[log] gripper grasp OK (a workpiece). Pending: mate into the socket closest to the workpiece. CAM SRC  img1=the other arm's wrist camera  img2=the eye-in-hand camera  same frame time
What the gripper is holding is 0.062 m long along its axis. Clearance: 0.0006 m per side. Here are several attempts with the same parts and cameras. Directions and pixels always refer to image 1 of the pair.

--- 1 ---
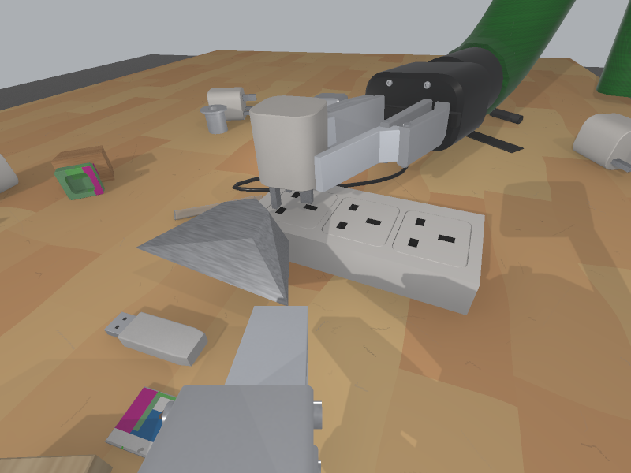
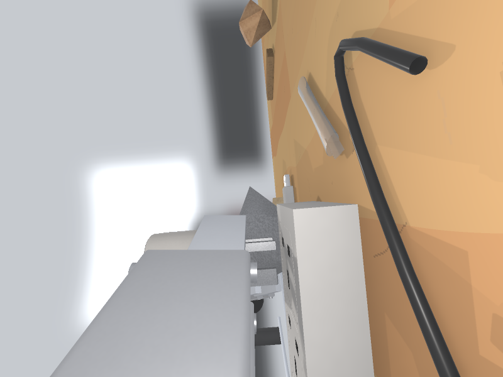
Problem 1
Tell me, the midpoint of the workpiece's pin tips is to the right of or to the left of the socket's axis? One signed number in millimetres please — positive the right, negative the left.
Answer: -2.7

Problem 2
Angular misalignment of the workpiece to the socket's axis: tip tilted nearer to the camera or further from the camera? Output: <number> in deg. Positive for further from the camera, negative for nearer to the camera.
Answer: 0

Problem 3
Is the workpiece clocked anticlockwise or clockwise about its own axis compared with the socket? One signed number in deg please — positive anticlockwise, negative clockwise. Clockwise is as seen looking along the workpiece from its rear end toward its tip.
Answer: 6

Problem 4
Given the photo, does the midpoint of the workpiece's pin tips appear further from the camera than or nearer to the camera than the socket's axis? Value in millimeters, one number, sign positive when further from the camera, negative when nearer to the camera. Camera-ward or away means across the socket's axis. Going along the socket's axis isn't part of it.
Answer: -1.9

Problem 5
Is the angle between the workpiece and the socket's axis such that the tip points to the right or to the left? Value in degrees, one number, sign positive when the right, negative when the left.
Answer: 0
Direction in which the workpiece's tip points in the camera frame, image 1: [0.03, 0.78, 0.62]

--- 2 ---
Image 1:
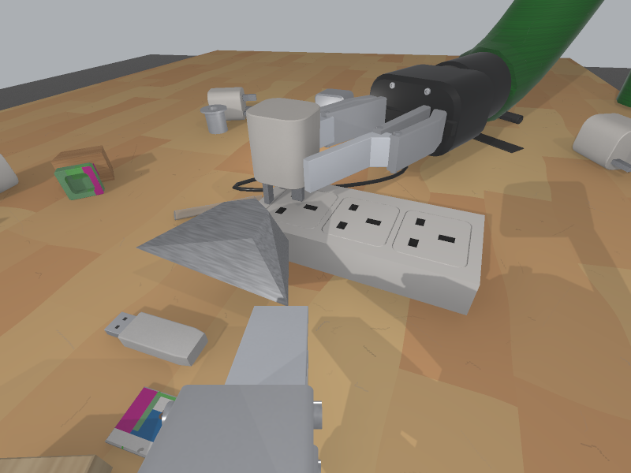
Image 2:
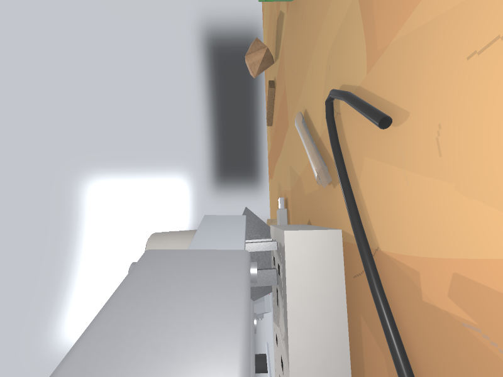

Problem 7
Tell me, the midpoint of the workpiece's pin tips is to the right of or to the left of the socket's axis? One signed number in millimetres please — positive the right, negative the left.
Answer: -8.1

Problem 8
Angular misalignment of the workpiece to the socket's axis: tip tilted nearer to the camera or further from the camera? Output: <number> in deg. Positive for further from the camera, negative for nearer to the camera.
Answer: 1

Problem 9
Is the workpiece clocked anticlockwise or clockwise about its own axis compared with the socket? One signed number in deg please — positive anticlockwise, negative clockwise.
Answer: 2

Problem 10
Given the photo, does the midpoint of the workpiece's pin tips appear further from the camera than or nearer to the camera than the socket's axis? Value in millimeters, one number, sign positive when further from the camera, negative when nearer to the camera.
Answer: 10.7

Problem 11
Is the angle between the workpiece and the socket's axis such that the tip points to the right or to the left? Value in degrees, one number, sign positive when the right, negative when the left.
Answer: -2
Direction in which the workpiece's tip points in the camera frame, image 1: [-0.01, 0.77, 0.63]

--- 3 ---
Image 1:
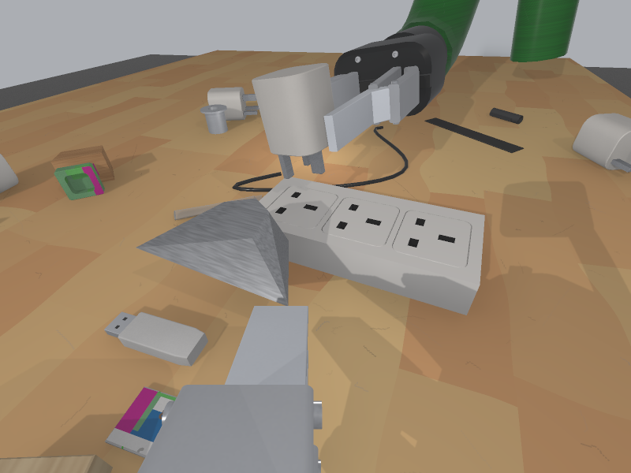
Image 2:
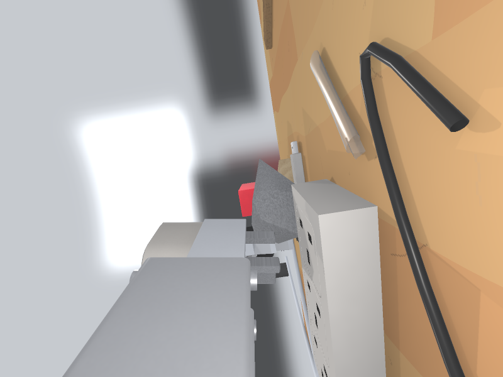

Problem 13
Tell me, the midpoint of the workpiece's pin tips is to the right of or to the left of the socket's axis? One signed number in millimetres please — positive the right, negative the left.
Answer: 7.5

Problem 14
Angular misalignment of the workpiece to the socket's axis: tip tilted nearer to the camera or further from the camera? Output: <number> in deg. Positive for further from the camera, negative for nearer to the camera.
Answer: -5

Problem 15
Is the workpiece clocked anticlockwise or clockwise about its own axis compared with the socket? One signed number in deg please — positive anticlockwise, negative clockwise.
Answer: -11

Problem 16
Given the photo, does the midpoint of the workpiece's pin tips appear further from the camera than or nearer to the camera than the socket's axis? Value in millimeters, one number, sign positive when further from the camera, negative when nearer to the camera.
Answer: 10.6

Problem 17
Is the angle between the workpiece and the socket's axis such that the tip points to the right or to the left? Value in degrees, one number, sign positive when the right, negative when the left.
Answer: 8
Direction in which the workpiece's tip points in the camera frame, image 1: [0.18, 0.81, 0.55]

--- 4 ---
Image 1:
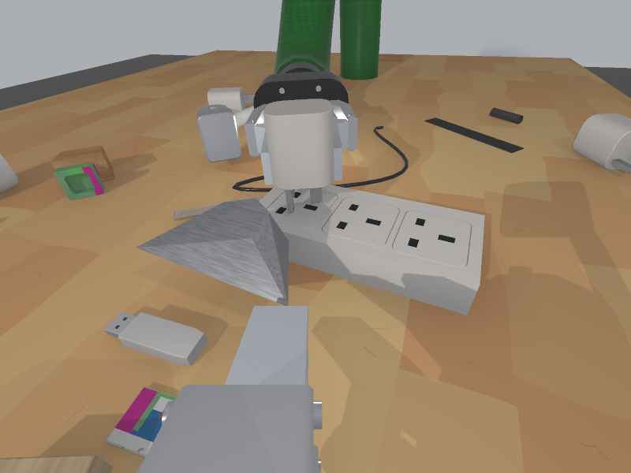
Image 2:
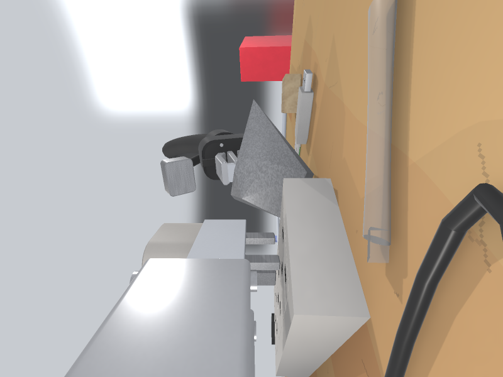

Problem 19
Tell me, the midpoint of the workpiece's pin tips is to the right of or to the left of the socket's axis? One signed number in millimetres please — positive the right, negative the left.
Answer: 3.2

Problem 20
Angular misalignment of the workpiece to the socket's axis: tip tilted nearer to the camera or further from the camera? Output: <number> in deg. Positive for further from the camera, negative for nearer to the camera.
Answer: -4

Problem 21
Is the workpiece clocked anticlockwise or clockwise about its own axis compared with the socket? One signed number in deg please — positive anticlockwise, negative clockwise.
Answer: 27

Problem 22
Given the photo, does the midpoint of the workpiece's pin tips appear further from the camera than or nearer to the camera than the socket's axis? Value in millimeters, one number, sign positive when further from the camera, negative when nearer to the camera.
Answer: -1.8

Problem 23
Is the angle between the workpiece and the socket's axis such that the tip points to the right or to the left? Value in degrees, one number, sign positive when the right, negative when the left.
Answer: 1
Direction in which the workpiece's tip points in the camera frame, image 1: [0.05, 0.82, 0.57]

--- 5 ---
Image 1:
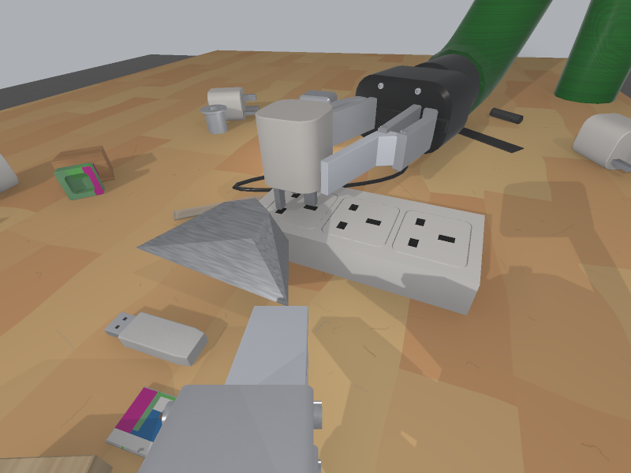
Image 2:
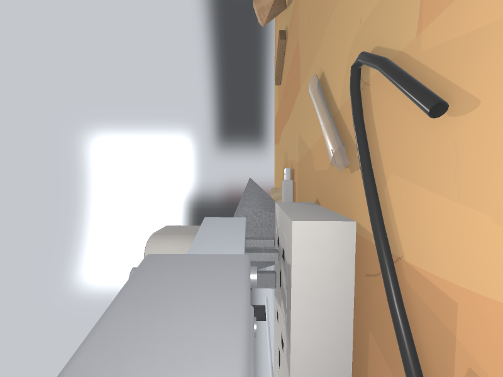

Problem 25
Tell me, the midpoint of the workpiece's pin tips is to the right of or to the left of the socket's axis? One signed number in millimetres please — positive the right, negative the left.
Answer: 0.2

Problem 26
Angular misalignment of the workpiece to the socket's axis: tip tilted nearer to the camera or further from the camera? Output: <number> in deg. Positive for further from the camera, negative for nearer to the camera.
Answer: 0

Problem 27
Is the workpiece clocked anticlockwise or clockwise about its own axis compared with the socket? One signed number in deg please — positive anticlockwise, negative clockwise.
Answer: 0

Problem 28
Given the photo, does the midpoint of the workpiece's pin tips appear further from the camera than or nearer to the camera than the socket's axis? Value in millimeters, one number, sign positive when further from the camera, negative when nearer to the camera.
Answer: 0.2

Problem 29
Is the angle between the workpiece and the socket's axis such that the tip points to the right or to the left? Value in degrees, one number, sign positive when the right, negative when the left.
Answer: 0
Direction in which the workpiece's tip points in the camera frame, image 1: [0.03, 0.78, 0.62]
